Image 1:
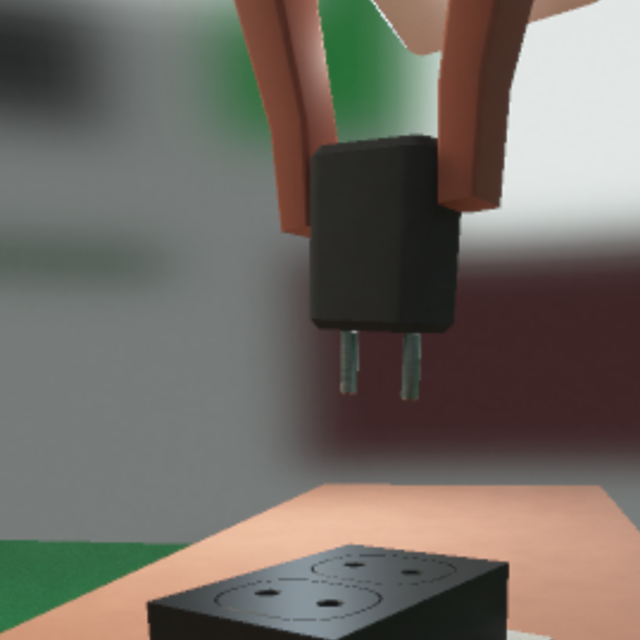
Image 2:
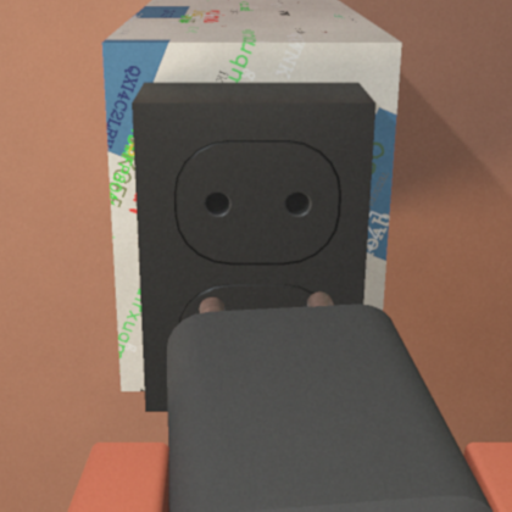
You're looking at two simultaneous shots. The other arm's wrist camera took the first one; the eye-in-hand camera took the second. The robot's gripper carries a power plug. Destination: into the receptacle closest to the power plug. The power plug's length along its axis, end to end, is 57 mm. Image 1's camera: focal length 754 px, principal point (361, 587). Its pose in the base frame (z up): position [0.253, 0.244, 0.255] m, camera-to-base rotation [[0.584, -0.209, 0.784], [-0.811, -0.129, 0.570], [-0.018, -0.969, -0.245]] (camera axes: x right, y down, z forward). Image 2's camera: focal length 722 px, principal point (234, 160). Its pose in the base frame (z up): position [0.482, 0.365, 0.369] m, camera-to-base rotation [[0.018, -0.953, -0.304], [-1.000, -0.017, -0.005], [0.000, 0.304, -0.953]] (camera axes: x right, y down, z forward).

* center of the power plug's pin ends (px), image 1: (378, 396)
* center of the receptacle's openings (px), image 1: (382, 568)
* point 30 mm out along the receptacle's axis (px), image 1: (381, 458)
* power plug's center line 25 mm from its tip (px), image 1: (381, 293)
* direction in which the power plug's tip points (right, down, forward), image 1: [-0.03, 0.94, 0.34]
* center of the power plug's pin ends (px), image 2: (265, 303)
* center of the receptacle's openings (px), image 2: (257, 204)
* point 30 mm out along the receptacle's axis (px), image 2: (262, 259)
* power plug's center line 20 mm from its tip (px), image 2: (283, 375)
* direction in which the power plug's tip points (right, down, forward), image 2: [-0.10, -0.36, 0.93]
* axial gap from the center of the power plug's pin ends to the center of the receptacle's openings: 45.9 mm
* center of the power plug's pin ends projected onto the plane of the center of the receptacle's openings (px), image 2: (257, 208)
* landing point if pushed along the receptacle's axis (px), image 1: (380, 568)
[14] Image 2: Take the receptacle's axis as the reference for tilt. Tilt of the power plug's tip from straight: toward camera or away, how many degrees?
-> Toward, 4°
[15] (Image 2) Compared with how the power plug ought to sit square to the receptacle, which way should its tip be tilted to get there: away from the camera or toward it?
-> Away from the camera
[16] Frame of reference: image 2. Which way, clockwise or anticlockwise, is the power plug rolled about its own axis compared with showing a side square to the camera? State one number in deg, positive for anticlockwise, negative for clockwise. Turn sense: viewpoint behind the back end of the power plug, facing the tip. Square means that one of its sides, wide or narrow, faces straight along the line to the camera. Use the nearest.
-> -13
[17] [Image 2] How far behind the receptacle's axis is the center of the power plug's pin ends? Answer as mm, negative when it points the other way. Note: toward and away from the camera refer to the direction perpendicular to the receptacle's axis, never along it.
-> 1.1
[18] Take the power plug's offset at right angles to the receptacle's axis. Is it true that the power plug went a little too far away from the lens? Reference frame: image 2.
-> Yes
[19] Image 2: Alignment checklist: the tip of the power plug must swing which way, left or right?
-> right
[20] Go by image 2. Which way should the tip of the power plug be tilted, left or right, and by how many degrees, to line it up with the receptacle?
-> Right, 5 degrees
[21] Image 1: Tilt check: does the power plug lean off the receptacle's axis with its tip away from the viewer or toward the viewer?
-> away
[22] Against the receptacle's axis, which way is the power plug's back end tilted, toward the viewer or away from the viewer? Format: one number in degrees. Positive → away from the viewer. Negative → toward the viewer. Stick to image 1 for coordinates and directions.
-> -6
